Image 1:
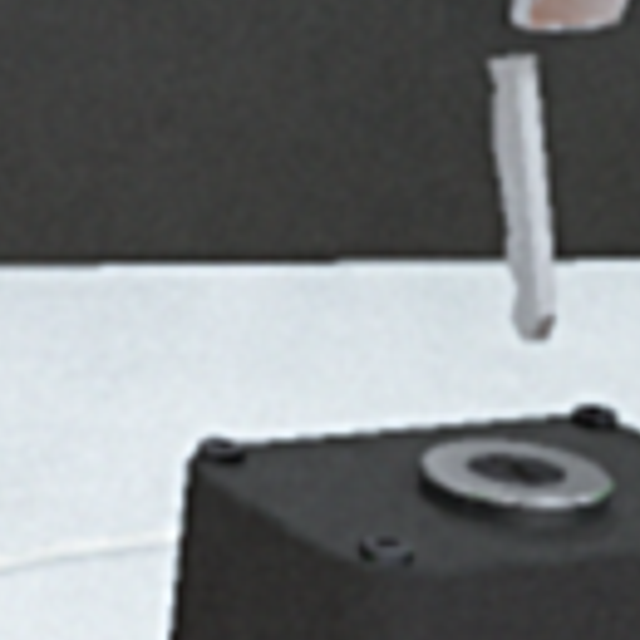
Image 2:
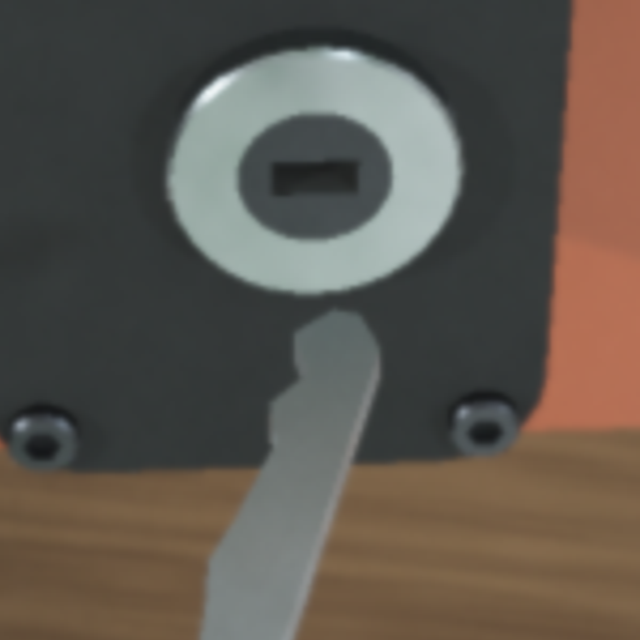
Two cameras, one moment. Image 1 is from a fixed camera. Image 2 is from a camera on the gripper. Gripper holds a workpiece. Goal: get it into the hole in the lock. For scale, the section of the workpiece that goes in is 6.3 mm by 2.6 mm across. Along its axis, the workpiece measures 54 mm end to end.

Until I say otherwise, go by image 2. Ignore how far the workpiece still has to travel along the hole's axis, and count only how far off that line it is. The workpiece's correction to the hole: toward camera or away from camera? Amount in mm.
Toward camera, 0.8 mm.

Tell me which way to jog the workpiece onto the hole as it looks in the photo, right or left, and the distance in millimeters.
Left, 1.3 millimeters

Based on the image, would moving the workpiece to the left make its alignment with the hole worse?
No

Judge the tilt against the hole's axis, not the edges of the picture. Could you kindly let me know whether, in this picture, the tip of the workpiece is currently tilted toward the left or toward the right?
The tip is tilted toward the right.

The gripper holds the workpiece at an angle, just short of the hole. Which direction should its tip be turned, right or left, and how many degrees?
Left, 17.8 degrees

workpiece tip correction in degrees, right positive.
-17.8
